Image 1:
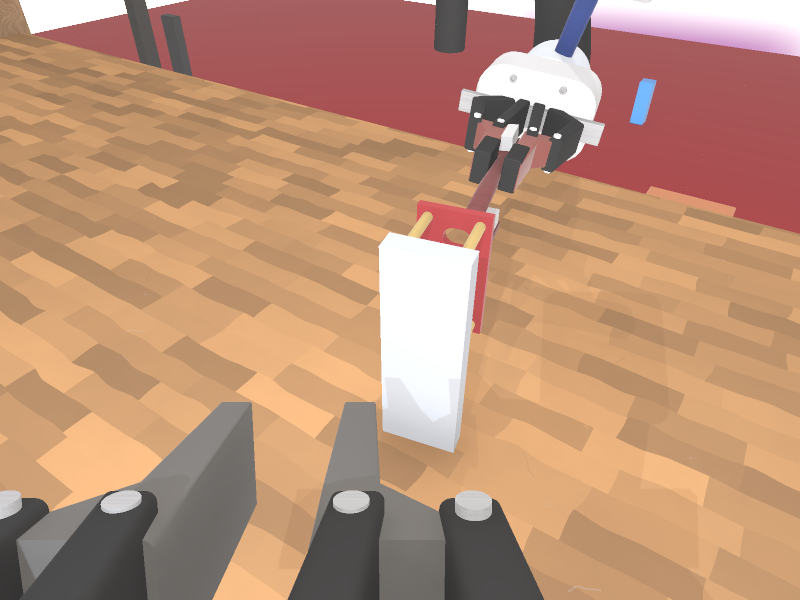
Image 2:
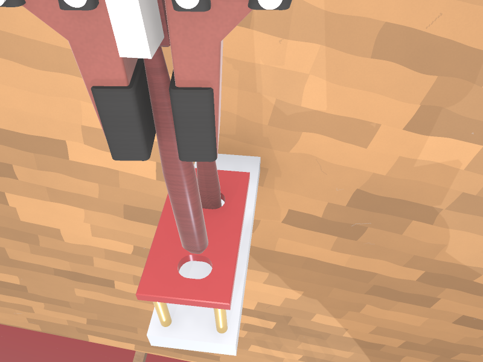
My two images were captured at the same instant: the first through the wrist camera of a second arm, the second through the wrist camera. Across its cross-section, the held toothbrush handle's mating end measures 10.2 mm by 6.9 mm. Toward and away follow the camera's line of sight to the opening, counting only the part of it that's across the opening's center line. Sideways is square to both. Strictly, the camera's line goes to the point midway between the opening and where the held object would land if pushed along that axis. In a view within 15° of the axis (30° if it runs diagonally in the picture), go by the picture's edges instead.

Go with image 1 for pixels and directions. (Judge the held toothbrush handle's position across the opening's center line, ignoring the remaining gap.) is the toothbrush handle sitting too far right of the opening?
yes

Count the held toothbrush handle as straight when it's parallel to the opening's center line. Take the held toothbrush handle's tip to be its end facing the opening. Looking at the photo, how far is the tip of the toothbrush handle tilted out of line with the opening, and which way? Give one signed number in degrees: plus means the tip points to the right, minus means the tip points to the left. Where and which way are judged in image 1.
2°

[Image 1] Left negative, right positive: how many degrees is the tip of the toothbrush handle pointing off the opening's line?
2°

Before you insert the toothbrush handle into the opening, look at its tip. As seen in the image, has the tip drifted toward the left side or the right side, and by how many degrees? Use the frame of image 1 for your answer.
The right side, 2 degrees
